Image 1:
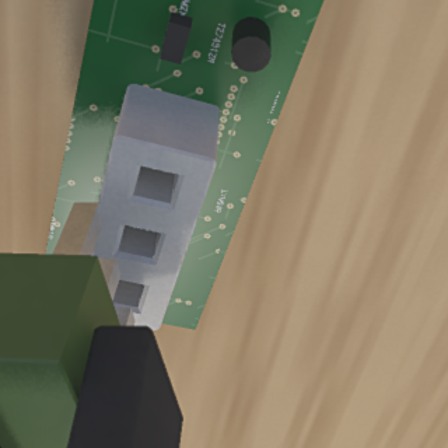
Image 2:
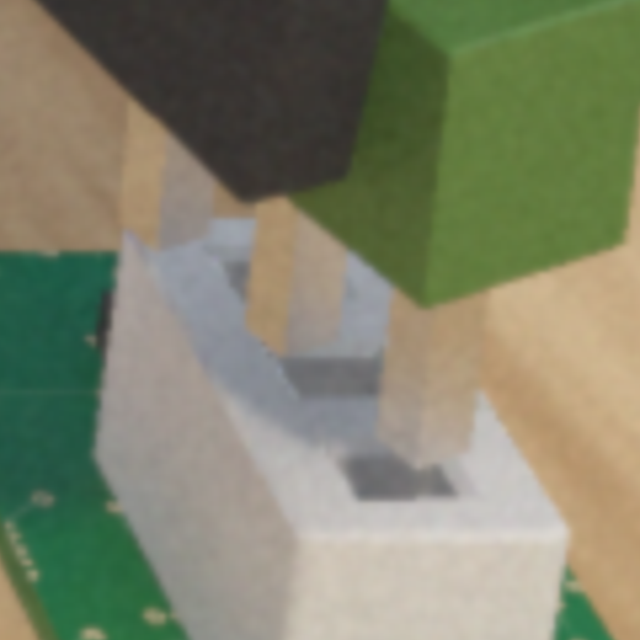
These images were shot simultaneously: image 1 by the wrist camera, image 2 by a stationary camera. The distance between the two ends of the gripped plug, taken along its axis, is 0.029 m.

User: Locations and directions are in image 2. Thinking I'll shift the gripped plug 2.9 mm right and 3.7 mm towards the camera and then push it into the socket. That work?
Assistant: No. That move goes the wrong way. Tilt the gripped plug's tail end 2° right and 8° away from the camera, pivoting on its leading end. Twist it 21° clockwise, as seen from its tail end. Move the gripped plug 2.9 mm right and 3.7 mm away from the camera. Then push it straight in.
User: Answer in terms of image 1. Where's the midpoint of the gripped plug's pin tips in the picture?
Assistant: (107, 266)
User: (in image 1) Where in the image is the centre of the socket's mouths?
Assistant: (138, 245)
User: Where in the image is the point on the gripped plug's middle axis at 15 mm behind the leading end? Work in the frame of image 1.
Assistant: (79, 347)
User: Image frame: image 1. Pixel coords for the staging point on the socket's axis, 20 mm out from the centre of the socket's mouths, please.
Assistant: (120, 345)
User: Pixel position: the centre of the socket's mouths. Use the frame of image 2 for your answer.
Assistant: (339, 368)
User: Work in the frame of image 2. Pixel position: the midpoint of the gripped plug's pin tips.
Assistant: (291, 334)
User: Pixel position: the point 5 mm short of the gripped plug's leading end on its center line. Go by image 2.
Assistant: (299, 255)
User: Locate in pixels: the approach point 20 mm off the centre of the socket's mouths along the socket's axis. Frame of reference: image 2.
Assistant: (390, 32)
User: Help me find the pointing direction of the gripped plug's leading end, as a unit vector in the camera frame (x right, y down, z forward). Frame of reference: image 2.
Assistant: [-0.03, 0.81, 0.59]
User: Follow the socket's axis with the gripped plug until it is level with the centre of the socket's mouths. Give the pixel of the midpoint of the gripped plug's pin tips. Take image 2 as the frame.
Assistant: (283, 389)
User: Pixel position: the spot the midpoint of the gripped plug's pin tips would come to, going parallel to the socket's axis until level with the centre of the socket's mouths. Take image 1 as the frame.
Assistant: (110, 251)
